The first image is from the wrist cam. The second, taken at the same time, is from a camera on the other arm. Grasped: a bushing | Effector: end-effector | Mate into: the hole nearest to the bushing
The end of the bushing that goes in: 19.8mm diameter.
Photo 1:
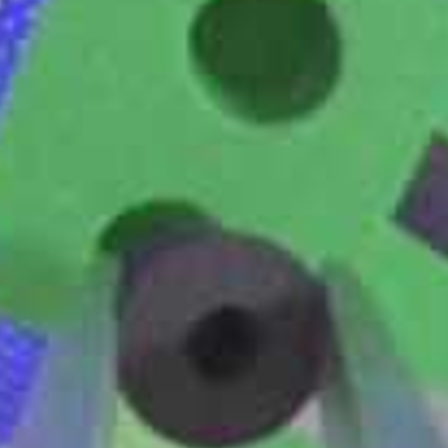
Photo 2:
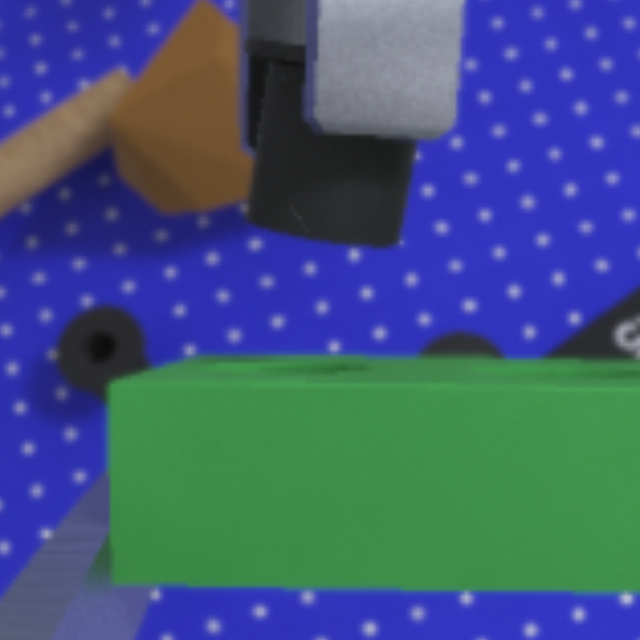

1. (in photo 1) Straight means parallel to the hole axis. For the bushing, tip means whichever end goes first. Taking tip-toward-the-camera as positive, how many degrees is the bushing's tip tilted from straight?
-5 degrees
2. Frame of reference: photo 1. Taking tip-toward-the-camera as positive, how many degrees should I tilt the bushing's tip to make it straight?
5 degrees
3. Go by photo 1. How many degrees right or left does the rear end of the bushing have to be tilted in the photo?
13° left.
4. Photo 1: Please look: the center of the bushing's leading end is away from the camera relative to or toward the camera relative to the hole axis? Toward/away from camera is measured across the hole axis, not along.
toward
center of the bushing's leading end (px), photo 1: (182, 290)
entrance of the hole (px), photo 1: (162, 272)
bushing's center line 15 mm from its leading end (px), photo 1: (209, 325)
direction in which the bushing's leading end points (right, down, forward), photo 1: [-0.21, -0.30, 0.93]
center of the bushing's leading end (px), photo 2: (322, 230)
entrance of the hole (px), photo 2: (282, 367)
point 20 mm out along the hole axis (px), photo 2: (284, 210)
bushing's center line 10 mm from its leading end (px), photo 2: (335, 152)
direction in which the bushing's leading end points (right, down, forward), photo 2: [-0.18, 0.92, 0.33]
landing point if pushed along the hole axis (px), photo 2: (320, 367)
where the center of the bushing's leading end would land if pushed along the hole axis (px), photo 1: (183, 245)
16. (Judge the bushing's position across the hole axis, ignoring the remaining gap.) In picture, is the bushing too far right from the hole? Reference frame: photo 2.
Yes
